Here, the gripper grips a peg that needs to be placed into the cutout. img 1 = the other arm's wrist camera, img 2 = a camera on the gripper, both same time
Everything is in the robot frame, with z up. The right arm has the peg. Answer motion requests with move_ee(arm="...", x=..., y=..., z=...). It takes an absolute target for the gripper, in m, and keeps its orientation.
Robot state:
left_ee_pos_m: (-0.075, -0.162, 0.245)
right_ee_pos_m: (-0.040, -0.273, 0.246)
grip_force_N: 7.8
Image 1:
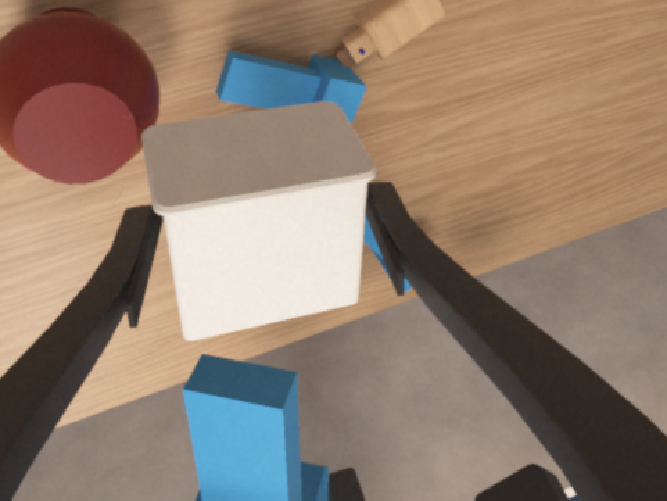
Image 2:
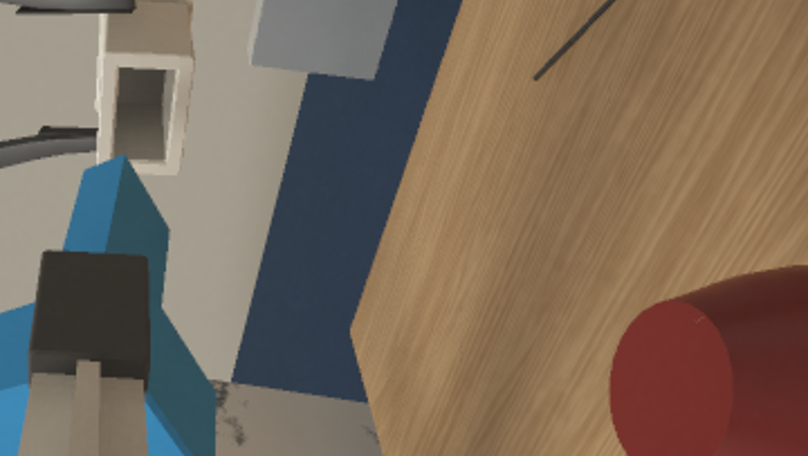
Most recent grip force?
7.8 N
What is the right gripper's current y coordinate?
-0.273
